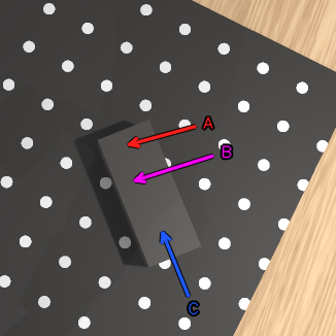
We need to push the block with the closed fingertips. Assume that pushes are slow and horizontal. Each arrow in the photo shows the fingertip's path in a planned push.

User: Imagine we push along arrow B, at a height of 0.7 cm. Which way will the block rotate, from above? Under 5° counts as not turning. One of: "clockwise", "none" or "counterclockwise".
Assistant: counterclockwise
